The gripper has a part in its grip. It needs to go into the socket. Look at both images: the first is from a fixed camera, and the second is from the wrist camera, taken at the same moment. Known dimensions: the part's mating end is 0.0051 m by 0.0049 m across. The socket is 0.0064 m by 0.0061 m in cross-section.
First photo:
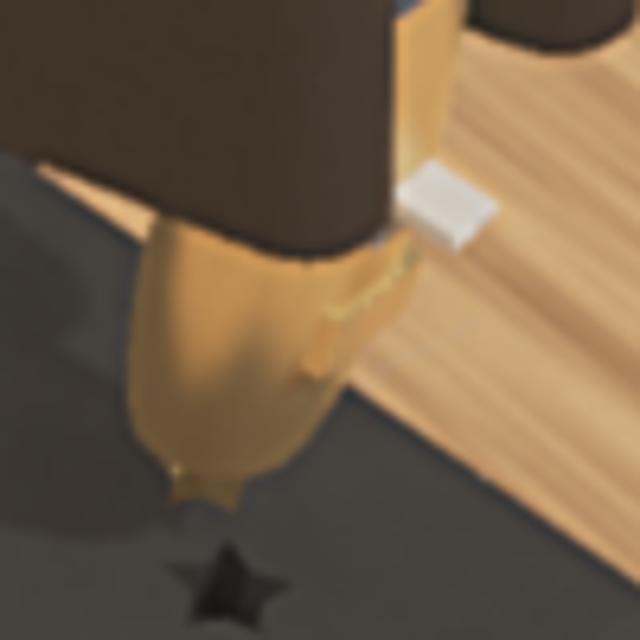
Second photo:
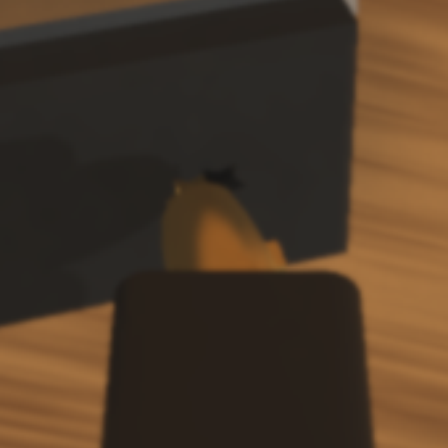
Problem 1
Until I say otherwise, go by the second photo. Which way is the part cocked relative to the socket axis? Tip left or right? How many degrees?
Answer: 0°

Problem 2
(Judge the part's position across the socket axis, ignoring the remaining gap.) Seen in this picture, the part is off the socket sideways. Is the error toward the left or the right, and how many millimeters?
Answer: Toward the left, 3.4 mm

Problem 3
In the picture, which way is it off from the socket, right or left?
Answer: left

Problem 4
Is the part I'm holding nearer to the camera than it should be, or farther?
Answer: It's nearer than it should be.

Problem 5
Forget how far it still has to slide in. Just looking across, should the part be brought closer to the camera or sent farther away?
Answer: farther away
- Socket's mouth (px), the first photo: (227, 589)
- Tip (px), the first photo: (202, 475)
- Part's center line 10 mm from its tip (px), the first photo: (247, 328)
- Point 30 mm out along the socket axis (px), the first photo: (374, 139)
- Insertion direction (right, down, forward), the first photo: [-0.17, 0.63, 0.76]
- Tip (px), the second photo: (189, 191)
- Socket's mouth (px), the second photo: (219, 184)
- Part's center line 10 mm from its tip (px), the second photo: (212, 253)
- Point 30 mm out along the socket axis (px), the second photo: (302, 385)
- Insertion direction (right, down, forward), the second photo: [-0.28, -0.55, 0.79]
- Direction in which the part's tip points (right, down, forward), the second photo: [-0.27, -0.54, 0.80]
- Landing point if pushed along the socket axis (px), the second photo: (182, 174)
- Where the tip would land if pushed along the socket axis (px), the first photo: (189, 515)

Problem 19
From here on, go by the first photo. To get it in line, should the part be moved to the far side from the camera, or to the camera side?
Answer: To the camera side, 4.0 mm.
